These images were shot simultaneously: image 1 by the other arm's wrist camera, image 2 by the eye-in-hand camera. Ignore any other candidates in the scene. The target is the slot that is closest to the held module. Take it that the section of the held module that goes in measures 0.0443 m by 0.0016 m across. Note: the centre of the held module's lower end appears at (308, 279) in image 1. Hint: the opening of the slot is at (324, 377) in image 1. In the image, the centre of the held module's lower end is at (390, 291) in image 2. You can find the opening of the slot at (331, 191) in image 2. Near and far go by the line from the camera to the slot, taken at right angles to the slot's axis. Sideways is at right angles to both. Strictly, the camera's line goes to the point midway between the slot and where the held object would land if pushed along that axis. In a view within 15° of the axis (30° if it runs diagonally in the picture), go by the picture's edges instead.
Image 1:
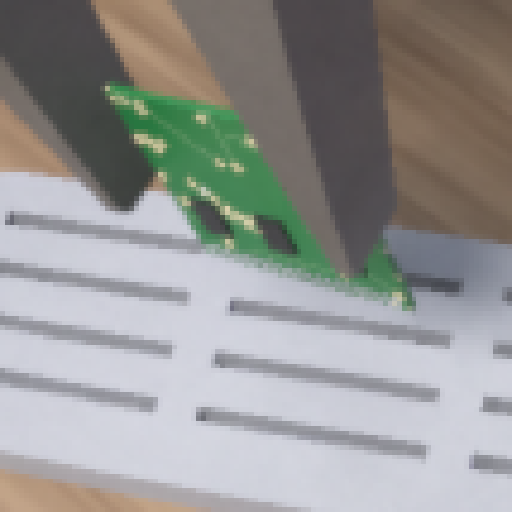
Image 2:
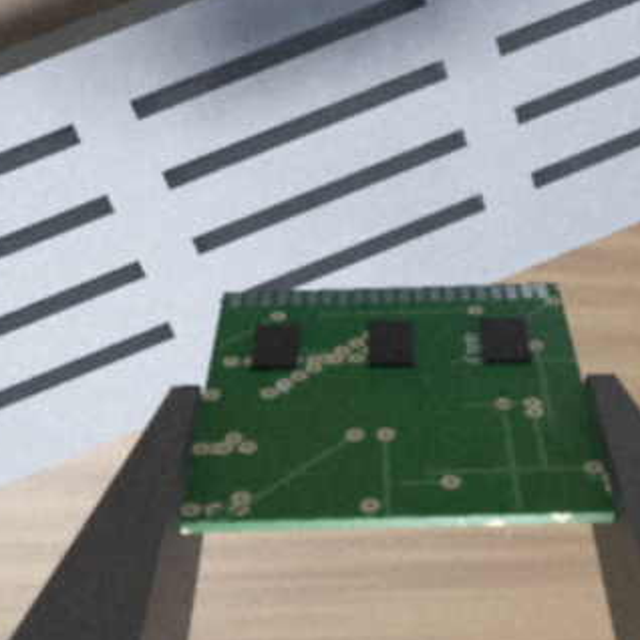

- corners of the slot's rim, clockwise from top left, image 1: (215, 350), (440, 388), (437, 403), (211, 365)
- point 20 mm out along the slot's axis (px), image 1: (314, 329)
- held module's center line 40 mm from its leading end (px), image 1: (225, 132)
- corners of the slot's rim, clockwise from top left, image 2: (190, 238), (462, 128), (468, 146), (198, 255)
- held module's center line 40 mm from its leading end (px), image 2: (395, 487)
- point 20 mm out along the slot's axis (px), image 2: (363, 249)
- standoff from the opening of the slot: 35.5 mm
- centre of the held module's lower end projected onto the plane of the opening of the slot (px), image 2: (328, 181)
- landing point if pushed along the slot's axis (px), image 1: (327, 368)
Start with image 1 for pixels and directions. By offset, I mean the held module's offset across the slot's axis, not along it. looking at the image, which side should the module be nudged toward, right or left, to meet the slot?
left
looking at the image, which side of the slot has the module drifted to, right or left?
right
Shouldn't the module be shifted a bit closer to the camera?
Yes
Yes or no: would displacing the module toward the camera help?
Yes
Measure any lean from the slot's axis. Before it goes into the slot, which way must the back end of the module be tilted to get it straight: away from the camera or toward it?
The back end must be tilted 9° toward the camera.
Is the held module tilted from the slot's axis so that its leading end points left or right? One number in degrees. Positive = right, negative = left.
12
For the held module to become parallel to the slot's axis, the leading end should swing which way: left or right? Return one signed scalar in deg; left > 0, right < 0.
12
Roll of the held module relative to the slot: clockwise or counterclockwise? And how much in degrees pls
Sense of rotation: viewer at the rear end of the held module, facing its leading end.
clockwise, 15°
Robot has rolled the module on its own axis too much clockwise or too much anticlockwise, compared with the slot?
clockwise
